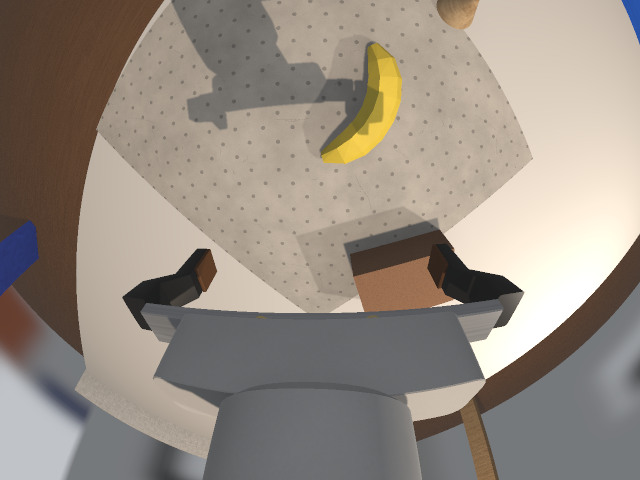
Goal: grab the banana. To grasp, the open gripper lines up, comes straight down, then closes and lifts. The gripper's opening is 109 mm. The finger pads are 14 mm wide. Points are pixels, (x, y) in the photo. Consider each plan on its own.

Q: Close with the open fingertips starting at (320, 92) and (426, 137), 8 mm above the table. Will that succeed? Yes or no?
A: Yes

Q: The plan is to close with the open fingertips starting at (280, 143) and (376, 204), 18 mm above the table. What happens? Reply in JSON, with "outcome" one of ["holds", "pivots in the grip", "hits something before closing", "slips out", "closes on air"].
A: {"outcome": "closes on air"}

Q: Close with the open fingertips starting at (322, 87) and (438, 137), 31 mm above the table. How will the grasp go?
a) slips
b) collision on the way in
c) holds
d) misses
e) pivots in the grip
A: d

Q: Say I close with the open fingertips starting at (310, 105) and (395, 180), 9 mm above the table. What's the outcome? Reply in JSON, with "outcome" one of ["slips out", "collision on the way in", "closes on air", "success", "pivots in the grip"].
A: {"outcome": "success"}
